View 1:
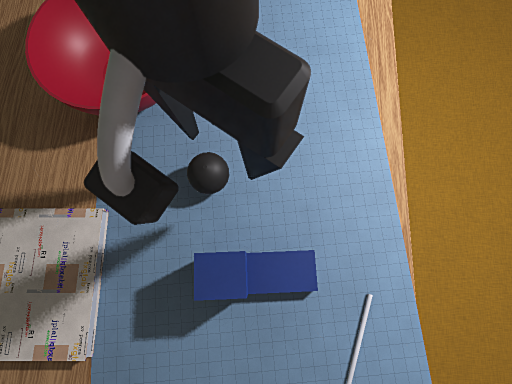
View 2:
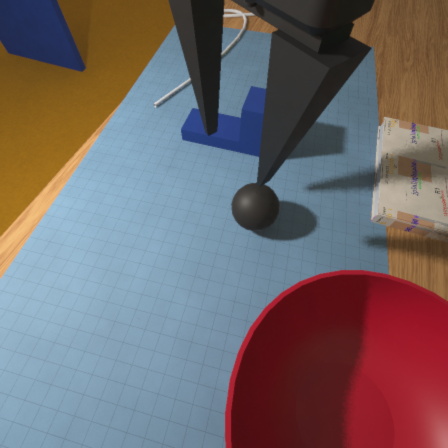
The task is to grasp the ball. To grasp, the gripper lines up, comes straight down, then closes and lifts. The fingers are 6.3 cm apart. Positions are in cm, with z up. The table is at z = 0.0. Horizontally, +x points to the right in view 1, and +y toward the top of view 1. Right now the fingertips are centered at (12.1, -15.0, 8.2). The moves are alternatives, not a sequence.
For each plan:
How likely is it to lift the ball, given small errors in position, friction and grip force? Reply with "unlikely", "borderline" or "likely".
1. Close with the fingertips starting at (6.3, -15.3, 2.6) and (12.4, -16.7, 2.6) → likely
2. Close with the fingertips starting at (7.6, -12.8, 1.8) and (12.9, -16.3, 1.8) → likely
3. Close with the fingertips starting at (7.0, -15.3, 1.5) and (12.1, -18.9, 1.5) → unlikely
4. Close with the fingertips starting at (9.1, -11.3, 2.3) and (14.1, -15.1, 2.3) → unlikely
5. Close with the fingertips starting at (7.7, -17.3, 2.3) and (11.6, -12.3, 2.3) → likely
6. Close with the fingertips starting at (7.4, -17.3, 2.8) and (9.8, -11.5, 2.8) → borderline
